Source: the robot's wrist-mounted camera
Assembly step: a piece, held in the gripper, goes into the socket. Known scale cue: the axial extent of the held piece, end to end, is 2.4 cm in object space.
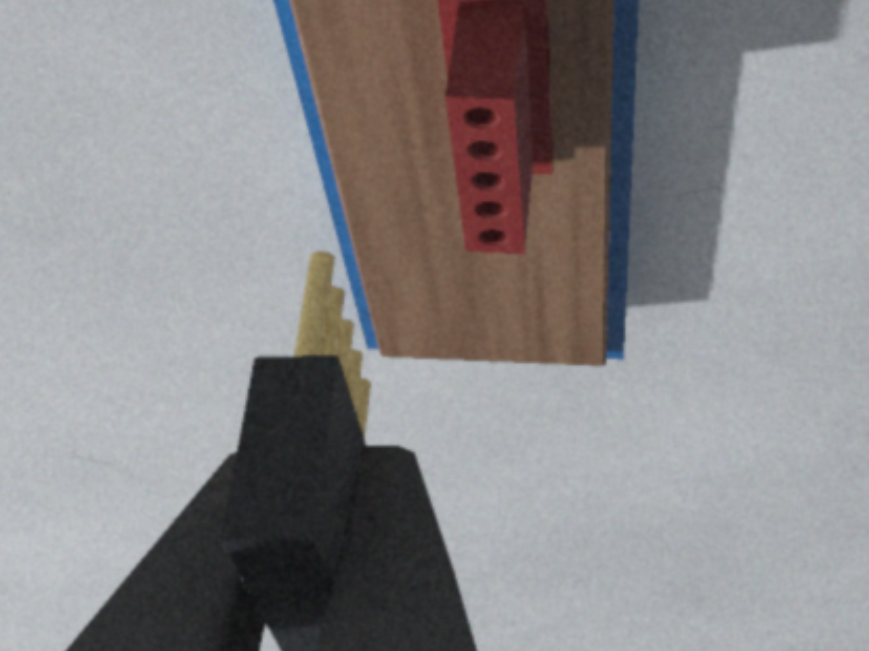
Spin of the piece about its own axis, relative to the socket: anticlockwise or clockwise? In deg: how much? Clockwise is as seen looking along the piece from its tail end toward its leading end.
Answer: anticlockwise, 1 deg
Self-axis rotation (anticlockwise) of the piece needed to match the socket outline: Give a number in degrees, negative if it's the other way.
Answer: -1
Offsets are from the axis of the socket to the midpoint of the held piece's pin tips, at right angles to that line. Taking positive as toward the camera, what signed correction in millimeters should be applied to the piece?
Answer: -2.1 mm
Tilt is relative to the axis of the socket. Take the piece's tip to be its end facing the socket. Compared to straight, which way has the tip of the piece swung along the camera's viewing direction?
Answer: Away from the camera
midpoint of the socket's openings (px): (487, 181)
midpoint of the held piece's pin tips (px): (342, 324)
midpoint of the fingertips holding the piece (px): (328, 468)
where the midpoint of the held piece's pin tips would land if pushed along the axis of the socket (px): (373, 153)
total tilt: 4 deg
